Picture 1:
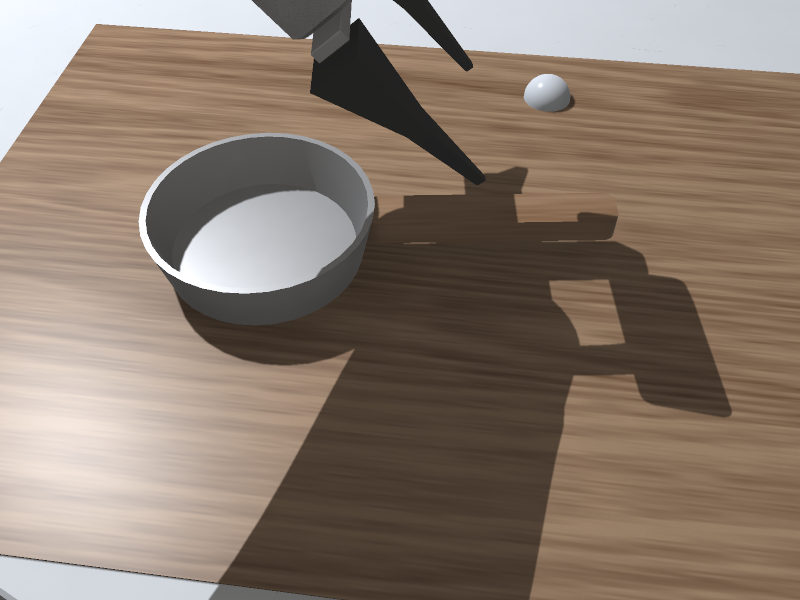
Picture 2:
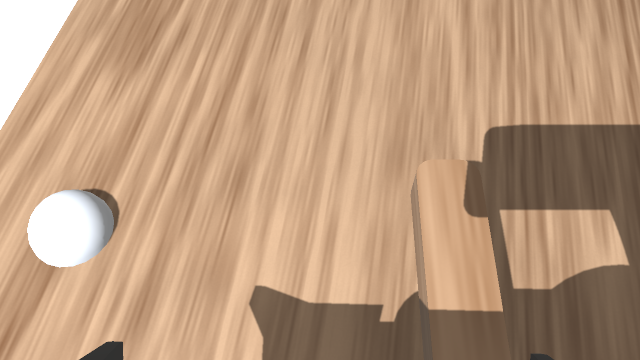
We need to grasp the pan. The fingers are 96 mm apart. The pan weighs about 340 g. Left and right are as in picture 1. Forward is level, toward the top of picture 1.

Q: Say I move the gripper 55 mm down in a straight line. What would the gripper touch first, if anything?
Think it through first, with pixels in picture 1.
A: Path of the gripper's tip: (475, 120) to (469, 196)
Height above the table: 55 mm to 0 mm
After 25 mm, a finger hits the pan at (475, 220).
Answer: The pan
